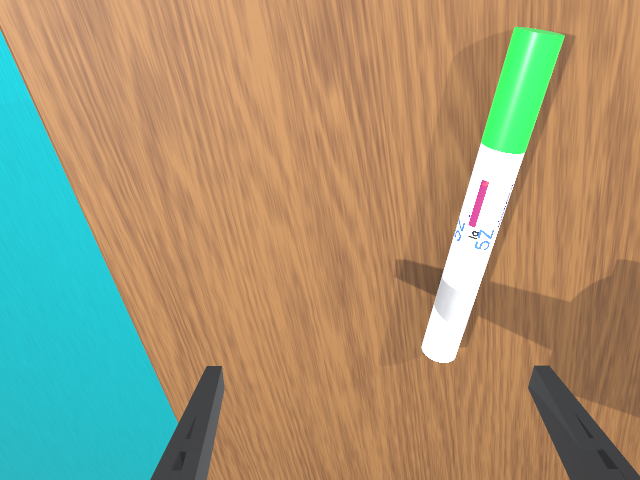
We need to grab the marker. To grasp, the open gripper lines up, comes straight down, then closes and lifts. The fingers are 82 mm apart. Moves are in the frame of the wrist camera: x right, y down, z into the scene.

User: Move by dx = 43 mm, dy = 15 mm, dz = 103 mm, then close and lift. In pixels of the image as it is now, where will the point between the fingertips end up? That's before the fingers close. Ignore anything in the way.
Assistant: (445, 350)

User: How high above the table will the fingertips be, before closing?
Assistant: 7 mm

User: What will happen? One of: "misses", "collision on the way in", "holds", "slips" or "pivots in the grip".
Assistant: holds
